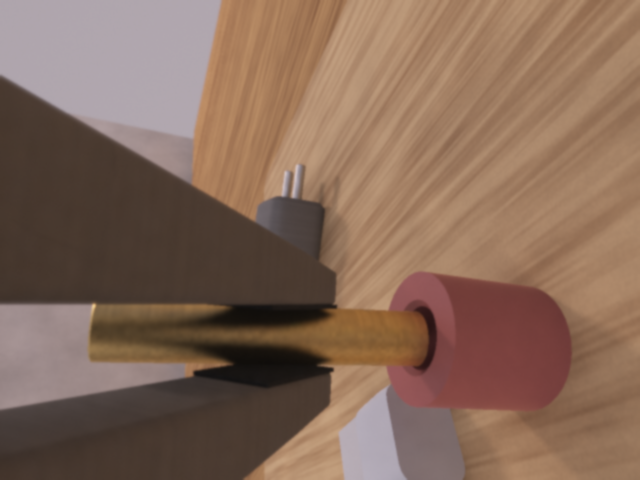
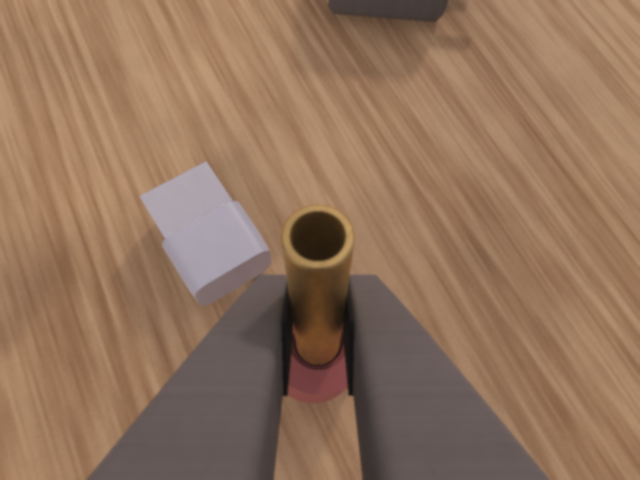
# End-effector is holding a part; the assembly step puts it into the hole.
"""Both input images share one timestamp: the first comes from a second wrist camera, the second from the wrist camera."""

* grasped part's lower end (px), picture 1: (415, 338)
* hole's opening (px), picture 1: (415, 337)
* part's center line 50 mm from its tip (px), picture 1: (143, 331)
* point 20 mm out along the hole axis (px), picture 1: (320, 328)
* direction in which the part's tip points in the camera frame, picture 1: [0.96, 0.08, 0.27]
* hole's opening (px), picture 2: (318, 339)
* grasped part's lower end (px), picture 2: (317, 343)
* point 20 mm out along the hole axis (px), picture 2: (324, 320)
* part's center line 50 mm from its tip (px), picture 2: (317, 258)
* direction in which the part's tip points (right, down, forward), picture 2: [0.00, 0.44, 0.90]
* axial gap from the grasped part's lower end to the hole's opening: 0.1 cm
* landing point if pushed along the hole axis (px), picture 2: (317, 343)
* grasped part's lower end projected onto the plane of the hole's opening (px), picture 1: (418, 338)
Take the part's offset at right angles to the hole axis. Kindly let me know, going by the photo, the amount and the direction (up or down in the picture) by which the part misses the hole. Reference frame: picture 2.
Down, 1 mm
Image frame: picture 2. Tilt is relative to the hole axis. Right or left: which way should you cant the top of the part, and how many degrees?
Right, 3.4 degrees
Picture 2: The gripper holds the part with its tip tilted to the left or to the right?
The tip is tilted to the right.
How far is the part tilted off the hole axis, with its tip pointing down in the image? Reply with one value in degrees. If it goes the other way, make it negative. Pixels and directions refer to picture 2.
4.3
